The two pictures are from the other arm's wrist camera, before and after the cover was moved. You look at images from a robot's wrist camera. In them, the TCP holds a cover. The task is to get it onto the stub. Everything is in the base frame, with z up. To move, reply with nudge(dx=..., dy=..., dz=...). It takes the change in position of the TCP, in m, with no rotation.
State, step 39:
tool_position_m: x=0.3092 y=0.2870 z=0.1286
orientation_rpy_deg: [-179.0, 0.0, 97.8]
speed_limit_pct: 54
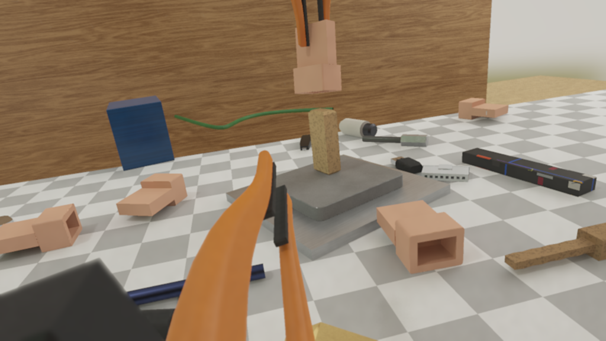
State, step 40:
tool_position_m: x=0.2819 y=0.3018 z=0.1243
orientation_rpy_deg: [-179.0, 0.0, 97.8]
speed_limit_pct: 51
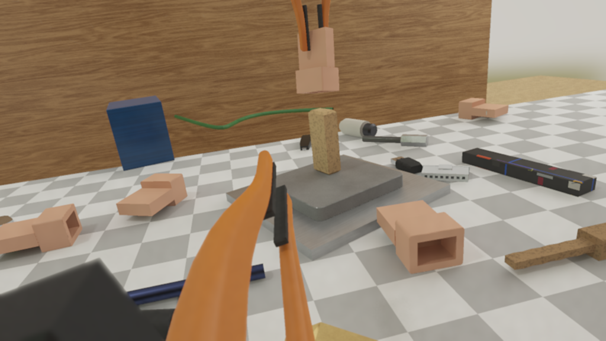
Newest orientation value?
[-179.0, 0.0, 97.8]
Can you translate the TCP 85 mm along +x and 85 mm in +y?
nudge(dx=0.0850, dy=0.0850, dz=0.0000)
